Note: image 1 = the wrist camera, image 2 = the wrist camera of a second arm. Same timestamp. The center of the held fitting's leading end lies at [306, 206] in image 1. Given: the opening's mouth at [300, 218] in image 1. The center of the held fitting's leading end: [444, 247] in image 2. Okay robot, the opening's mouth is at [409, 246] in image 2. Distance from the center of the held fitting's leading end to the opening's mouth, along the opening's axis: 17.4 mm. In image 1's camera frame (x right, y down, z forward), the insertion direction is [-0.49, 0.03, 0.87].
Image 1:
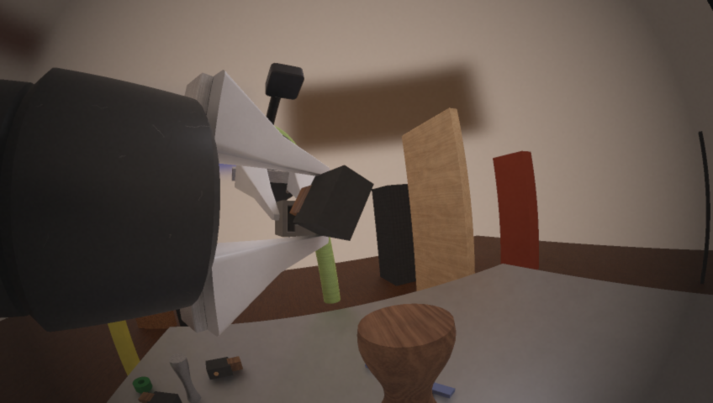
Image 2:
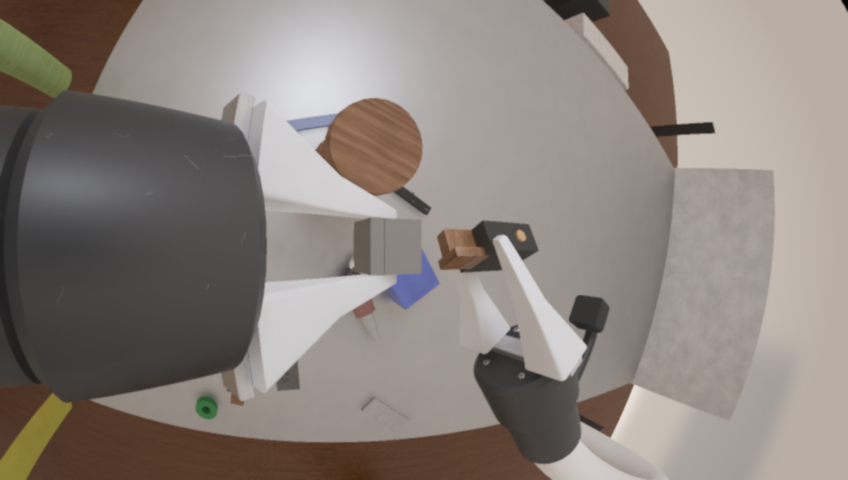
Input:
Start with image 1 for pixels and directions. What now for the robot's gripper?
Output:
Twist the held fitting 26° counterclockwise, as seen from its tail end. Shift the held fitting 8.5 mm down in the image. Then guide it straight in.
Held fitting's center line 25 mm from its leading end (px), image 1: [320, 205]
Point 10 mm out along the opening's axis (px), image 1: [304, 218]
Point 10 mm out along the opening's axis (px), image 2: [424, 246]
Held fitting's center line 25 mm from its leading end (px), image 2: [478, 247]
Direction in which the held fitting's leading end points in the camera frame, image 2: [-0.87, -0.01, -0.49]
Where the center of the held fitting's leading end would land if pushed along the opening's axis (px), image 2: [416, 247]
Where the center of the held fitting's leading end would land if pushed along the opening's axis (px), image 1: [299, 207]
